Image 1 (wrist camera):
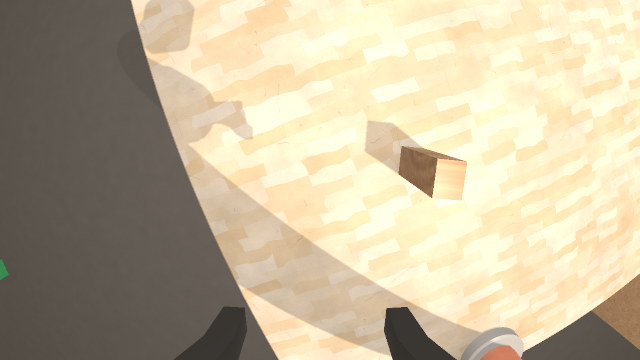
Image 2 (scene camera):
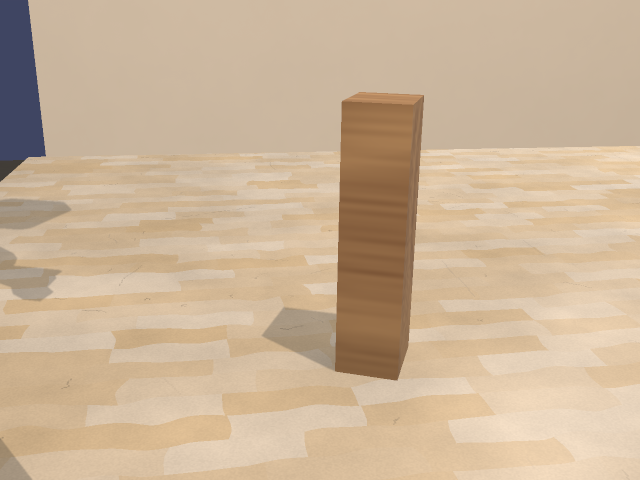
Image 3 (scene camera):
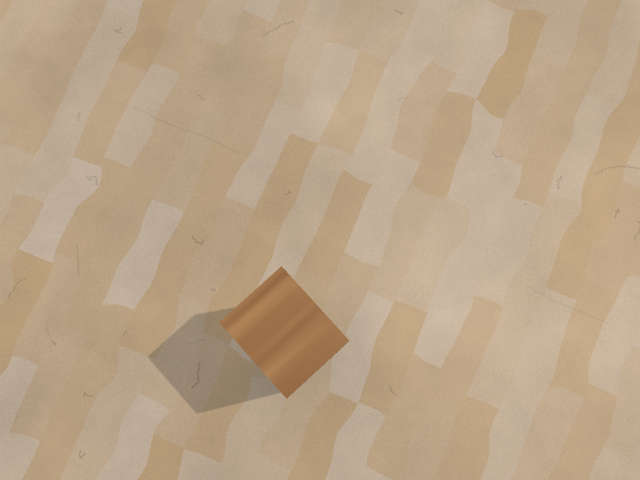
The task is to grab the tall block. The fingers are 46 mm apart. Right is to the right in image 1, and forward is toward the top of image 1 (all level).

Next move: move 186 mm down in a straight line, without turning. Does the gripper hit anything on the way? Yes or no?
No
